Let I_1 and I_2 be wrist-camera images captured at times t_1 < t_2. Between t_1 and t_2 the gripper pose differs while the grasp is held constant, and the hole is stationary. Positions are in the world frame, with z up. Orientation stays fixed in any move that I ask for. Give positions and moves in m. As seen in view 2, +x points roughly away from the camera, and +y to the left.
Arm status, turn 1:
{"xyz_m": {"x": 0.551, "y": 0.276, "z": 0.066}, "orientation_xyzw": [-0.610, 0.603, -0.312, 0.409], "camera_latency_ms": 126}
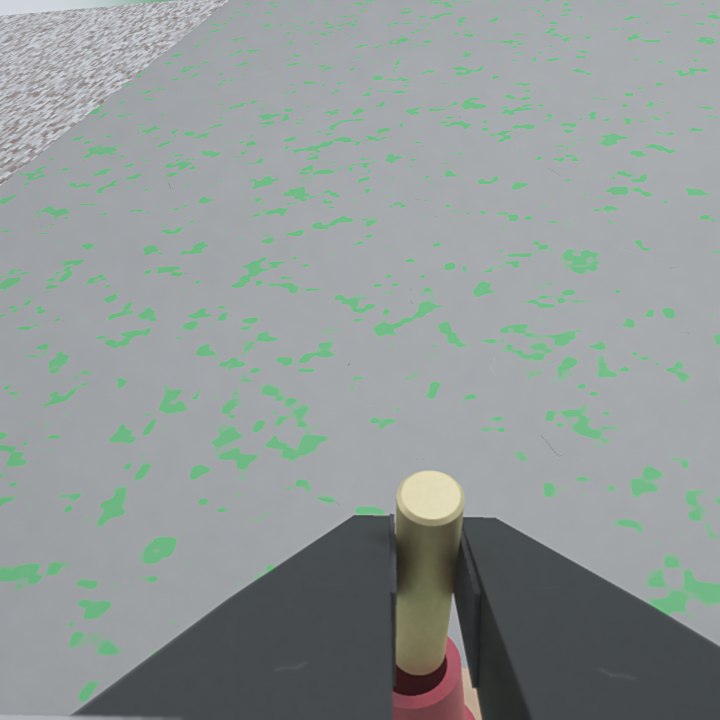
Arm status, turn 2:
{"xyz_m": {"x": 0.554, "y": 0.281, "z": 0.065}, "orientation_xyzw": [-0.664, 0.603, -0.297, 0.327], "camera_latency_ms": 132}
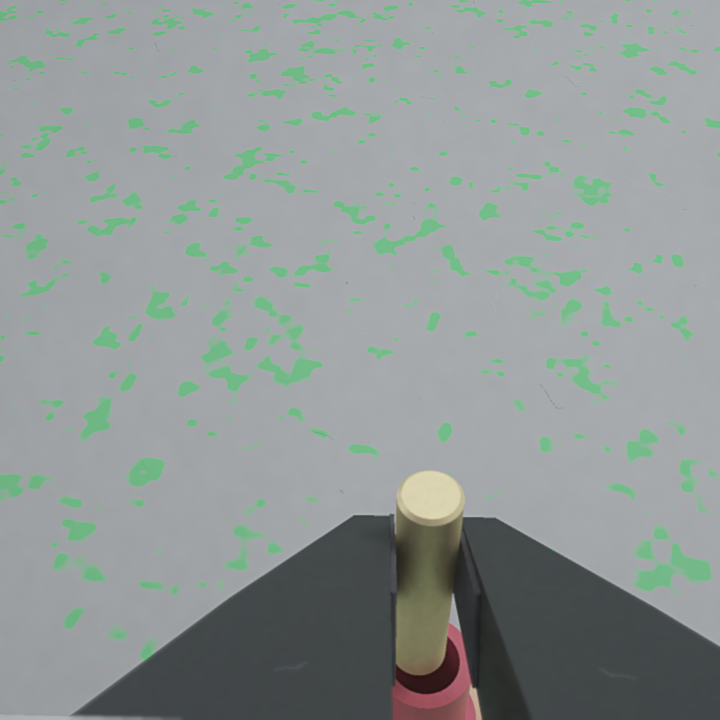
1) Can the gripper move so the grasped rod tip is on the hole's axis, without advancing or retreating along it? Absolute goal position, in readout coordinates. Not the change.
{"x": 0.553, "y": 0.280, "z": 0.065}
